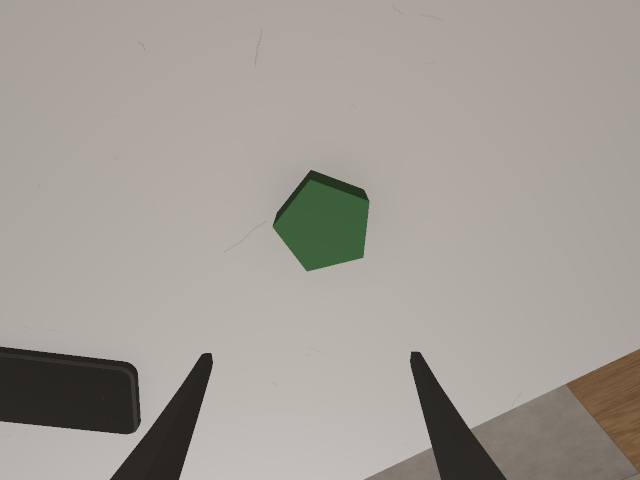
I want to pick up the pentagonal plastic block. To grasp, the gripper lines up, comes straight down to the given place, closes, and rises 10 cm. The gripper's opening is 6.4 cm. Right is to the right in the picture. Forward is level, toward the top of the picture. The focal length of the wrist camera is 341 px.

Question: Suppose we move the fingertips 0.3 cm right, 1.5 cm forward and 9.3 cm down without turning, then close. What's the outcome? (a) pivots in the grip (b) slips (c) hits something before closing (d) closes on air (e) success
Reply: e

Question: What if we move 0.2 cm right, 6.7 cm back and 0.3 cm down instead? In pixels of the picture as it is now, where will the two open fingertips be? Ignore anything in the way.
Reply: (240, 477) and (396, 476)

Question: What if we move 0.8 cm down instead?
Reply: (219, 341) and (405, 340)
